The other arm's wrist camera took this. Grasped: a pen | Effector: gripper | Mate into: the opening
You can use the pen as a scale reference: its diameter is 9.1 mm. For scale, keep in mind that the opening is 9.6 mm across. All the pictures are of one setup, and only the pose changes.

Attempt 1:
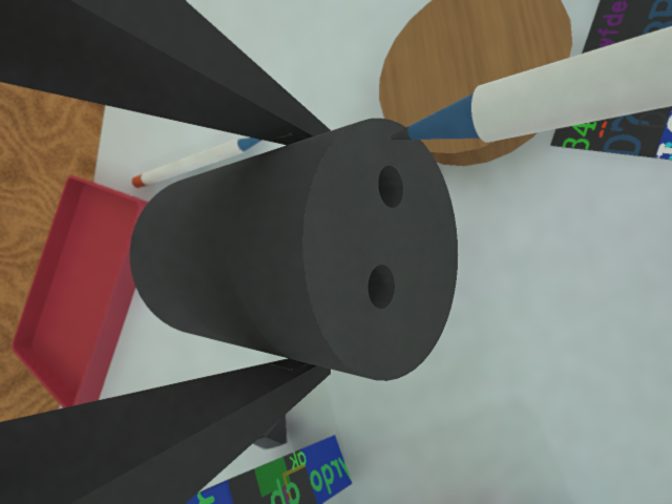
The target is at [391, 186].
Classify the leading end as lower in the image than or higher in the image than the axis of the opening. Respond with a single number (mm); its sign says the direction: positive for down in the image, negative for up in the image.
-10.0
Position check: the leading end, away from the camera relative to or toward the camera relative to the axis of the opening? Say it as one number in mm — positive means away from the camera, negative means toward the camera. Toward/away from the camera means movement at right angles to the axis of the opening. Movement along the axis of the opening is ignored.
-6.1
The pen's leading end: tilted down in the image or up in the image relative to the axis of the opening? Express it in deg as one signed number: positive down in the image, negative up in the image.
-1
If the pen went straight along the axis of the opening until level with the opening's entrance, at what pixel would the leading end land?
[366, 144]

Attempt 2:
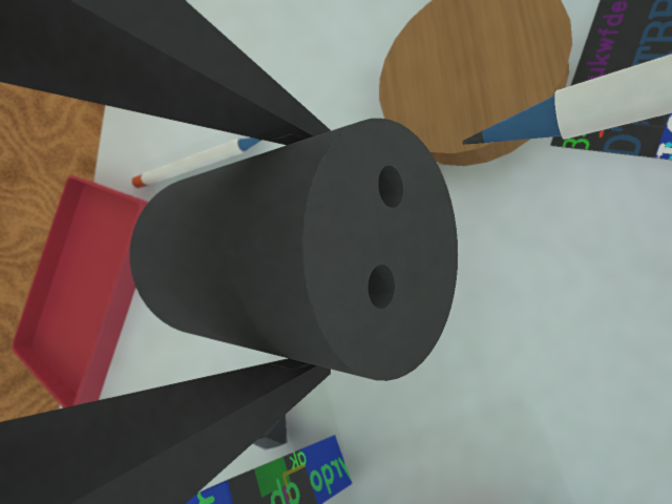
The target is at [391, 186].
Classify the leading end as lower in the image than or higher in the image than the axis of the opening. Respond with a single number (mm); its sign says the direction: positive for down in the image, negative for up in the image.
-6.4
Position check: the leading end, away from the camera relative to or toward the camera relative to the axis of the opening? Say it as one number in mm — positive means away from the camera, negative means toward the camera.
10.9
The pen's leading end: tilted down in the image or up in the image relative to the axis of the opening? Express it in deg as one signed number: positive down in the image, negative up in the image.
3
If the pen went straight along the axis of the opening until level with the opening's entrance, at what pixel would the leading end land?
[412, 154]

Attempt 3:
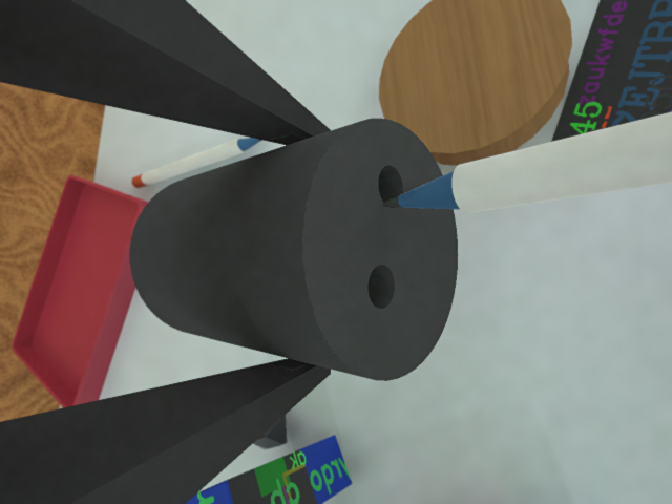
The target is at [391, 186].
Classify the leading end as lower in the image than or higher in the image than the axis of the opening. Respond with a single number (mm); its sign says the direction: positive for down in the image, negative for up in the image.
3.7
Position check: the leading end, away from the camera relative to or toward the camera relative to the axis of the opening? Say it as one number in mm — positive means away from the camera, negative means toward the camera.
-3.6
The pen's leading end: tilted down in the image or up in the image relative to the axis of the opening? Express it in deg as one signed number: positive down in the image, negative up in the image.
3
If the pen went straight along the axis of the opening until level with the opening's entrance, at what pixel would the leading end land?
[383, 204]

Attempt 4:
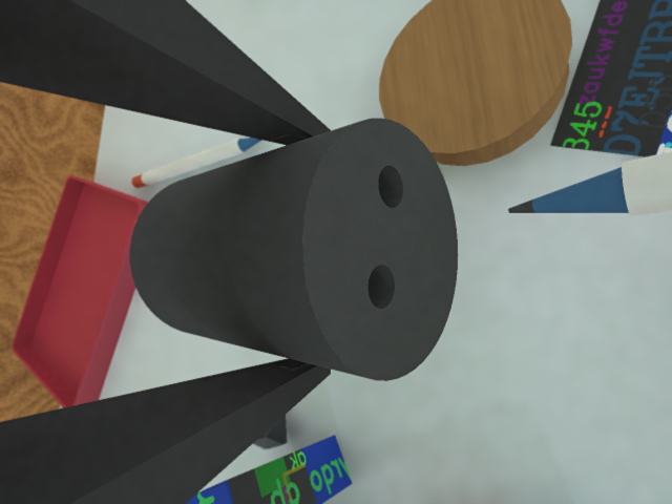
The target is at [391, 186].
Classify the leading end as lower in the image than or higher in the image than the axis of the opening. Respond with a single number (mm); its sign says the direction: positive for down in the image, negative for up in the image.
8.1
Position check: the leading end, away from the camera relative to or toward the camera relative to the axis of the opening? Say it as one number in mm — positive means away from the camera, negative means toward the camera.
5.4
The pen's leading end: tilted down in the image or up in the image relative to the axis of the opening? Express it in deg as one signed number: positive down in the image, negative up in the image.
5
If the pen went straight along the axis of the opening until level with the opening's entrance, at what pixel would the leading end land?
[408, 220]

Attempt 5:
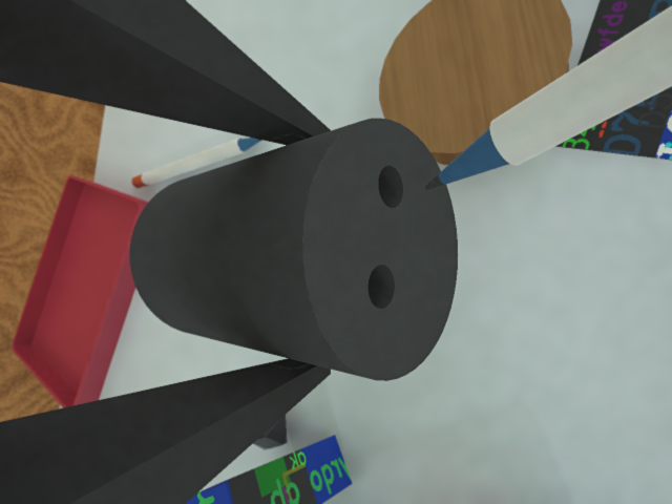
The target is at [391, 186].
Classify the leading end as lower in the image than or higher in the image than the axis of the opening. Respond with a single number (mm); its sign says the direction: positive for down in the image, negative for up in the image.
1.5
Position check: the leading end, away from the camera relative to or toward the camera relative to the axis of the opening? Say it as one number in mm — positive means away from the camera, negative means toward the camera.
1.0
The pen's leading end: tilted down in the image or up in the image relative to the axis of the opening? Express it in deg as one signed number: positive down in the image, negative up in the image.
18
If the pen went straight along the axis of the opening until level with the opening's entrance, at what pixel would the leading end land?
[394, 193]

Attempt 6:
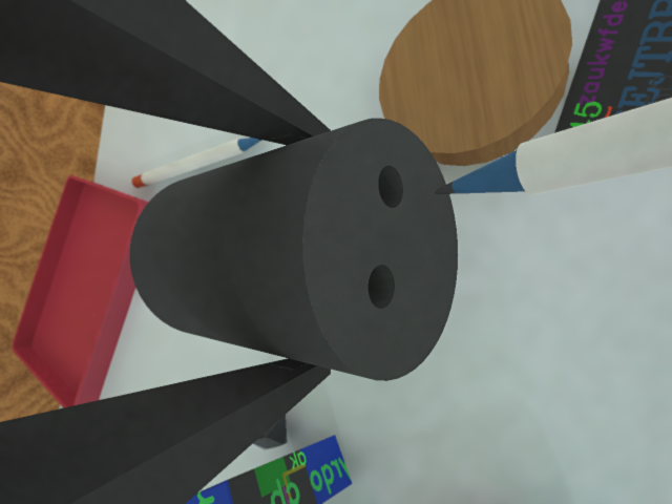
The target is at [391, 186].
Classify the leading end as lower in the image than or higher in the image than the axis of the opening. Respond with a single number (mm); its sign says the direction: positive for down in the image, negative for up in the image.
2.6
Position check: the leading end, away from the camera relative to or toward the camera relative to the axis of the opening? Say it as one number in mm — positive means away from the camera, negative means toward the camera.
0.6
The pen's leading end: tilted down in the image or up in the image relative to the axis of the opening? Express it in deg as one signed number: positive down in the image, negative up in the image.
5
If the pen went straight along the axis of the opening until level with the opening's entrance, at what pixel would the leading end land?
[394, 198]

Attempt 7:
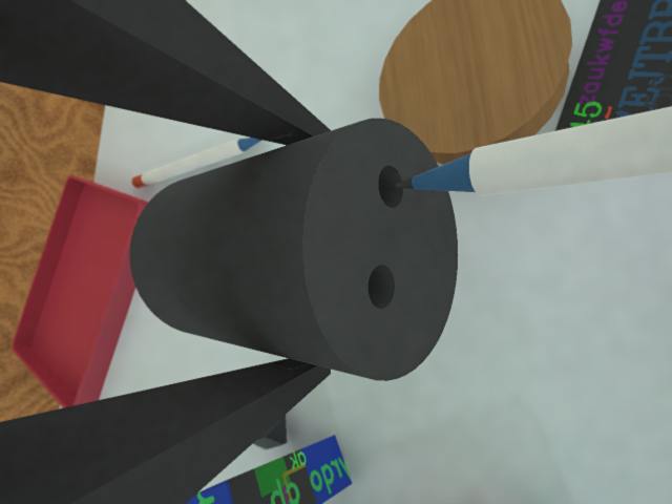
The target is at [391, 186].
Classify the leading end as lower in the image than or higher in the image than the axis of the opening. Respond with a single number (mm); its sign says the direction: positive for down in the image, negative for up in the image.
0.0
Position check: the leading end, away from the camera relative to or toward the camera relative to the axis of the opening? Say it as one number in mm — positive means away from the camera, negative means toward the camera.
0.0
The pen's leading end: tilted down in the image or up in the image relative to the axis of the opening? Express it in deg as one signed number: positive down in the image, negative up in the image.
0
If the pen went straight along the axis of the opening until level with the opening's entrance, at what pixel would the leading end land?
[391, 186]

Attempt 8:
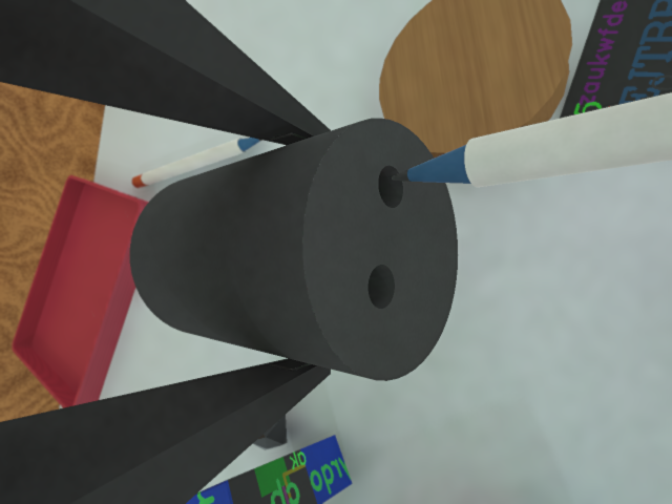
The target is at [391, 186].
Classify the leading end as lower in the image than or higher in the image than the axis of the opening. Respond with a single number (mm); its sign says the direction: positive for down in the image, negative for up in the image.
-1.8
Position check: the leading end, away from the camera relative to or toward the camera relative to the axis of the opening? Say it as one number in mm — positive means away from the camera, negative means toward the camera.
-0.7
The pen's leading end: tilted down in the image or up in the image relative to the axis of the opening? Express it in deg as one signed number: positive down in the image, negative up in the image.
0
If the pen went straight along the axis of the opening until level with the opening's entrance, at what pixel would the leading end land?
[388, 179]
